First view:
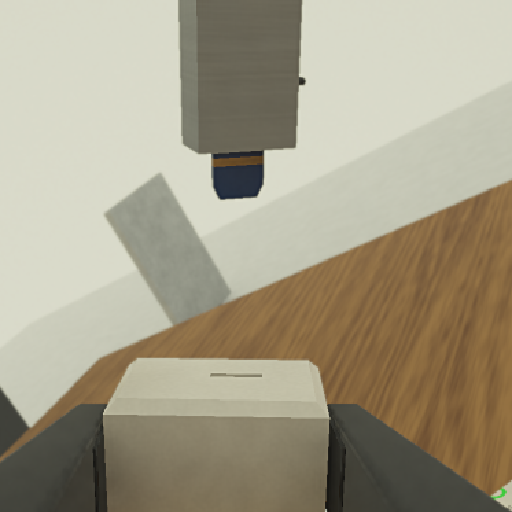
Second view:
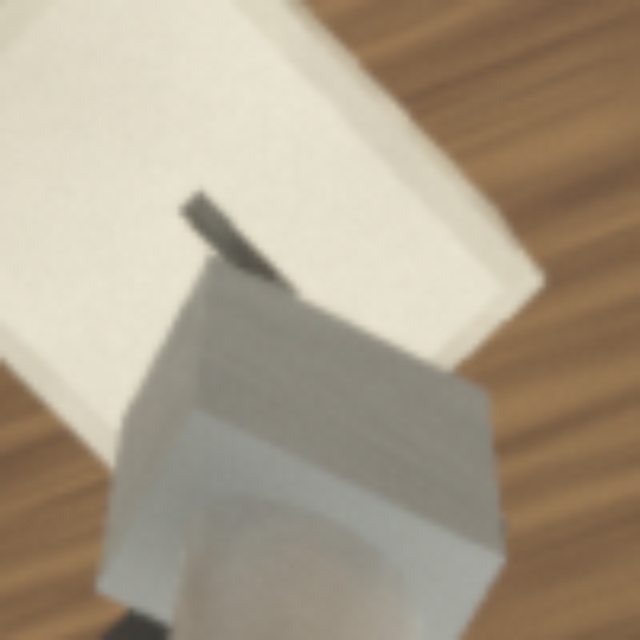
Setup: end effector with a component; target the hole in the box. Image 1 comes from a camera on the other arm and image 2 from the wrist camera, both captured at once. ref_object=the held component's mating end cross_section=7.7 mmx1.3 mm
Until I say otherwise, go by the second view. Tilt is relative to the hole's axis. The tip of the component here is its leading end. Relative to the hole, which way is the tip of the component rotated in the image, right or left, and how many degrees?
Right, 6 degrees
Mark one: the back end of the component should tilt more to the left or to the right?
right
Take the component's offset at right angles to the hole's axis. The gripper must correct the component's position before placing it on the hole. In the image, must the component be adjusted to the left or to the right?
To the left
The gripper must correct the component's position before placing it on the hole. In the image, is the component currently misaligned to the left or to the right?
To the right
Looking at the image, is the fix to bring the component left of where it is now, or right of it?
The fix is to bring it left.
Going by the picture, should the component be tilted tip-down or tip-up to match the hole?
tip-down
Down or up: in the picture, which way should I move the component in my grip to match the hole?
down
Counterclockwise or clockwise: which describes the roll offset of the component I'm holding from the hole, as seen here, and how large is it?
Counterclockwise, 20°.
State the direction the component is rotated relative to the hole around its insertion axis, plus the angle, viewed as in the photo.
counterclockwise, 20°
